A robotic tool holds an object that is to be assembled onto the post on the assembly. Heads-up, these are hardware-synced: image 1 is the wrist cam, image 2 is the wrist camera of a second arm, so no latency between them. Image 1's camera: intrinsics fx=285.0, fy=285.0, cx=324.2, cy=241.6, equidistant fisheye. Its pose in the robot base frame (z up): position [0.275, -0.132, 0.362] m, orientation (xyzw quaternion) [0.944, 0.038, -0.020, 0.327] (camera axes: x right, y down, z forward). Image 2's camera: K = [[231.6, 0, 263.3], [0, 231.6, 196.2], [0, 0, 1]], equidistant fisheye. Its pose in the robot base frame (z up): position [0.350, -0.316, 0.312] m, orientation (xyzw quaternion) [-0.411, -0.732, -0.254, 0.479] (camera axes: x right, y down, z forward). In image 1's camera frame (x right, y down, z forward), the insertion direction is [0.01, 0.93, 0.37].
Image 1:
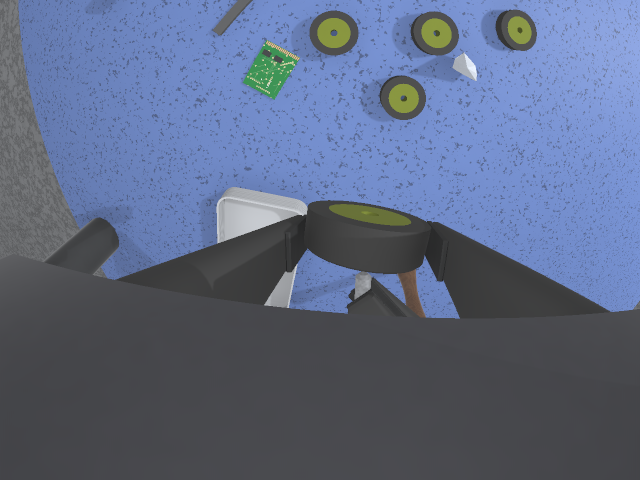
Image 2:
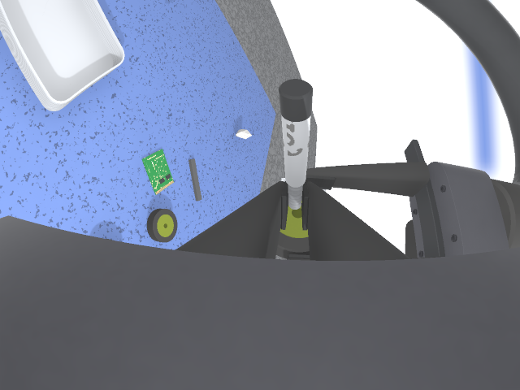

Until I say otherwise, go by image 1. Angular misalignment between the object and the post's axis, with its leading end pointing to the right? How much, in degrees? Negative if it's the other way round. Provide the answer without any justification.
-7.7
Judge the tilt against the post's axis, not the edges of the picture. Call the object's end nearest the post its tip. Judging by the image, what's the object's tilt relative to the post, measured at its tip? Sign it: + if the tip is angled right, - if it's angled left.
-7.7°
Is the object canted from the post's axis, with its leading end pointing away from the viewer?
no
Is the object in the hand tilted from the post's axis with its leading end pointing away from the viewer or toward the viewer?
toward
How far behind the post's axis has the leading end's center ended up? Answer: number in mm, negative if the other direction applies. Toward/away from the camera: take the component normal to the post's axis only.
-1.7
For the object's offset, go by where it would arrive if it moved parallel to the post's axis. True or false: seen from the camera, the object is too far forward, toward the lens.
True
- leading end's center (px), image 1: [363, 249]
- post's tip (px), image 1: [363, 273]
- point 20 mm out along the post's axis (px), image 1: [365, 227]
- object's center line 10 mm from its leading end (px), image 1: [368, 224]
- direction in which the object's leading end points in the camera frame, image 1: [-0.13, 0.94, 0.30]
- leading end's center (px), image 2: [297, 212]
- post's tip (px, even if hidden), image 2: [294, 204]
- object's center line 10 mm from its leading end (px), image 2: [295, 220]
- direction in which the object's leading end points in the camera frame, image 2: [0.00, -0.55, -0.83]
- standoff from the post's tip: 11.7 mm
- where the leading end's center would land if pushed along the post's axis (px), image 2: [298, 204]
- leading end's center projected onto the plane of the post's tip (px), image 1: [362, 275]
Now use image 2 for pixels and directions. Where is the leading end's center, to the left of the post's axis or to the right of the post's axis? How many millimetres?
1.7 mm right
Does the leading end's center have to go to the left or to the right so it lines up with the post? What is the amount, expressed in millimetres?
1.7 mm left
